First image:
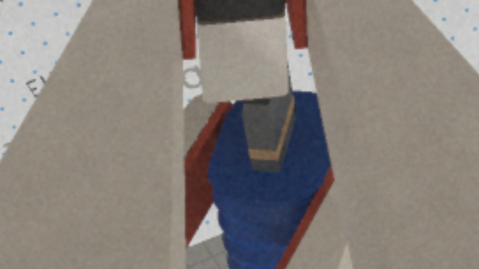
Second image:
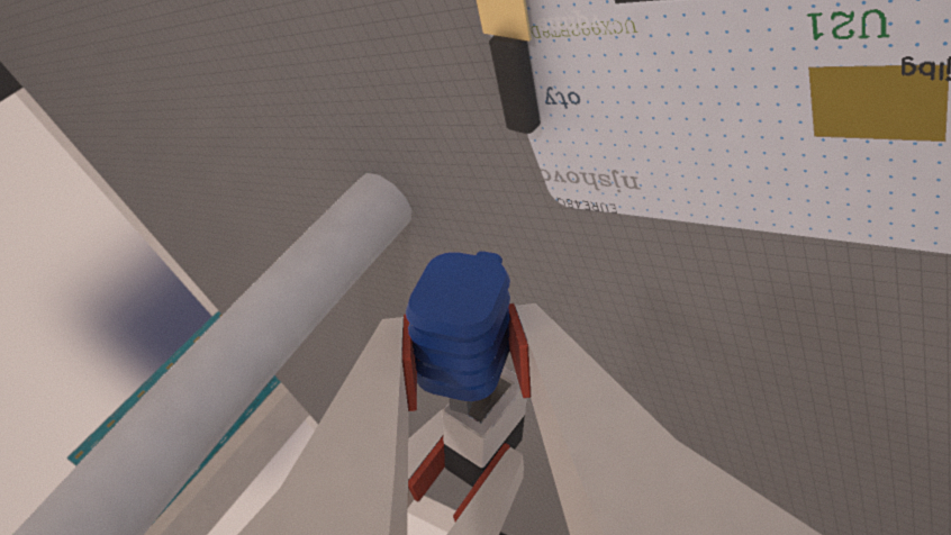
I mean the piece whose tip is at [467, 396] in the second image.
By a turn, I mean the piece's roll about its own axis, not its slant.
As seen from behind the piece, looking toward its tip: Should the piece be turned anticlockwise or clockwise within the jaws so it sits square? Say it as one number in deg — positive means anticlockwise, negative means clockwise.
23
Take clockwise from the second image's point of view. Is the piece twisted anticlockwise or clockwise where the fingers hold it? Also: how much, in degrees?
23 degrees clockwise
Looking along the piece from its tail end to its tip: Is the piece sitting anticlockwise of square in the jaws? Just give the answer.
No
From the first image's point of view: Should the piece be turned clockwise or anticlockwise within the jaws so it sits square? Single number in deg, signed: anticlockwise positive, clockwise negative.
-23
